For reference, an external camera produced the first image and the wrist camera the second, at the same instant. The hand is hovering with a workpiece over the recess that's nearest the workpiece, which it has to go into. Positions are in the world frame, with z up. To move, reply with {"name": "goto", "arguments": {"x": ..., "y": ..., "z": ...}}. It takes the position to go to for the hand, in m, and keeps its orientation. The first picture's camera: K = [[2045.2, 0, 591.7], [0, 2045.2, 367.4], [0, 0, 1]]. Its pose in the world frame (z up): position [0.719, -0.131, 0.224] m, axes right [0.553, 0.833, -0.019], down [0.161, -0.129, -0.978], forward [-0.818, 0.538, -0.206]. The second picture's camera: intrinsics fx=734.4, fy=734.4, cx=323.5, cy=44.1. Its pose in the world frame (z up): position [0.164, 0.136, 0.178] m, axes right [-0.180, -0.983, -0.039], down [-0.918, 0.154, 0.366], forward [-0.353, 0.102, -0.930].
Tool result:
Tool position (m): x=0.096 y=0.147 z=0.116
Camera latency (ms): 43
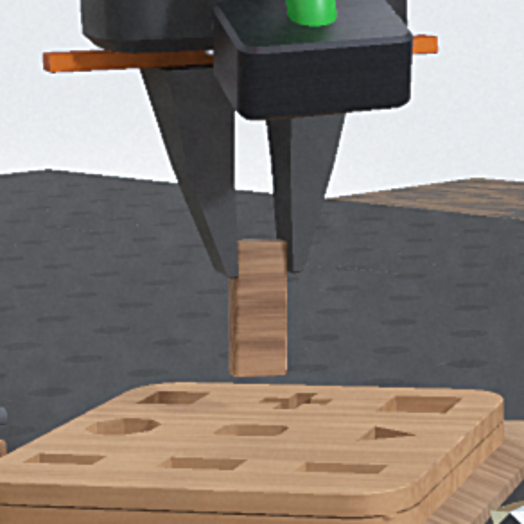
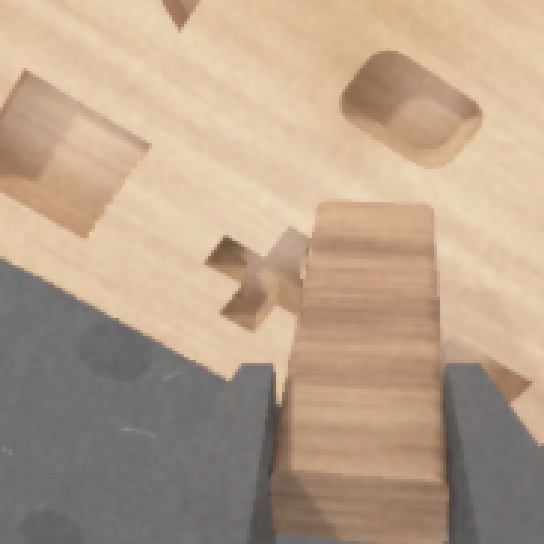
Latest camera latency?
43 ms
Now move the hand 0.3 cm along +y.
{"name": "goto", "arguments": {"x": 0.096, "y": 0.150, "z": 0.116}}
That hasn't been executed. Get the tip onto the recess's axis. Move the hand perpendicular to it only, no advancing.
{"name": "goto", "arguments": {"x": 0.107, "y": 0.139, "z": 0.116}}
